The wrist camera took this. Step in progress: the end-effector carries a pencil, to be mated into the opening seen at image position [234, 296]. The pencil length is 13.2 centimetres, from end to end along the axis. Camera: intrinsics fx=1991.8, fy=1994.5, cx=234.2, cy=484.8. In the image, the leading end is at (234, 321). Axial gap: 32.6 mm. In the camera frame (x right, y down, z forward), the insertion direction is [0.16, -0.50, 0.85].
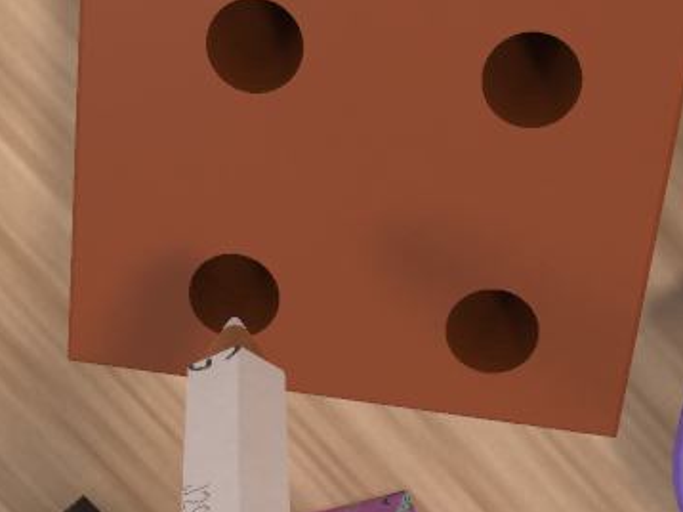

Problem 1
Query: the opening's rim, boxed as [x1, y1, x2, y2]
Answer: [188, 253, 279, 337]
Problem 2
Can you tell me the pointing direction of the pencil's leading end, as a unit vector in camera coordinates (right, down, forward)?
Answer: [0.00, -0.58, 0.81]
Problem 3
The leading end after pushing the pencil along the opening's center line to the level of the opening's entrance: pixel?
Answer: (281, 192)
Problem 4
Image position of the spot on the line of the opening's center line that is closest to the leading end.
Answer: (182, 435)
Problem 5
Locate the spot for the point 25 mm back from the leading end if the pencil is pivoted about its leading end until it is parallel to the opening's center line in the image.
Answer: (188, 449)
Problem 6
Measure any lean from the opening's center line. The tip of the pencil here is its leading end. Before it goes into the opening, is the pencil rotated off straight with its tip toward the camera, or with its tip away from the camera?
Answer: It's rotated with its tip toward the camera.
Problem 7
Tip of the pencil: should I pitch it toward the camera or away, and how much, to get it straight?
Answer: Away, 2°
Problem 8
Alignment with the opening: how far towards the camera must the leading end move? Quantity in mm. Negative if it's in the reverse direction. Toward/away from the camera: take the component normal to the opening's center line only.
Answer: -13.9
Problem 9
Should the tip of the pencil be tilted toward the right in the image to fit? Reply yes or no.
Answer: yes
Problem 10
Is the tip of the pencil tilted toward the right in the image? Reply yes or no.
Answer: no
